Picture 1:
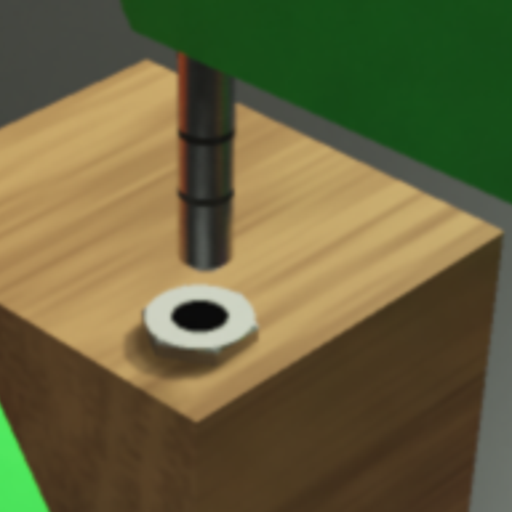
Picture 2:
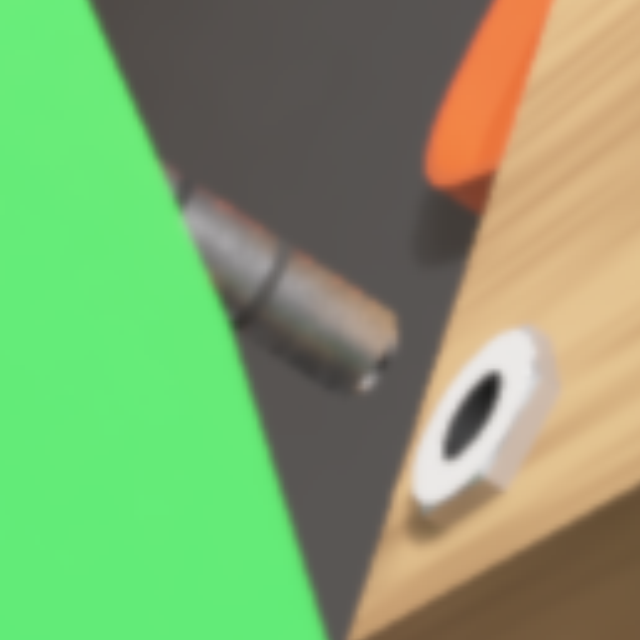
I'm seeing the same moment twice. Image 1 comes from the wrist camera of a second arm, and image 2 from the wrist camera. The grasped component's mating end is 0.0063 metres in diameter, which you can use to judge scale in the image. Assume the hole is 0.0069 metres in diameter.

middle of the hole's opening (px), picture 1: (199, 316)
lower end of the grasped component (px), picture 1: (205, 261)
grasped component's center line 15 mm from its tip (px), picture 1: (206, 144)
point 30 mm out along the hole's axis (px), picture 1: (199, 83)
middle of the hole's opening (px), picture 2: (471, 416)
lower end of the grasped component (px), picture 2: (375, 362)
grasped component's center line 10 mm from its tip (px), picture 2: (248, 279)
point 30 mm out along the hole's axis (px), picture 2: (85, 173)
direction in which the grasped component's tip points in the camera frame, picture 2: [0.81, 0.53, 0.26]
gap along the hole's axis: 7.7 mm
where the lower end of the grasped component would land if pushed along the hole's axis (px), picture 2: (472, 422)
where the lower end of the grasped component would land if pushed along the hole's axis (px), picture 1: (205, 317)
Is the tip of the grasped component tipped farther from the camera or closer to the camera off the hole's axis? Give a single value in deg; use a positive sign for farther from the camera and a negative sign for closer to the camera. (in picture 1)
-0.9
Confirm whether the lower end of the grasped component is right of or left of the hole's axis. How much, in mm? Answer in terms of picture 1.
0.7 mm right
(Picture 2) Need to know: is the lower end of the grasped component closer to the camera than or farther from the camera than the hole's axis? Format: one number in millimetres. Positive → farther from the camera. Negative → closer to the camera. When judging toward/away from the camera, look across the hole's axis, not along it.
-0.6
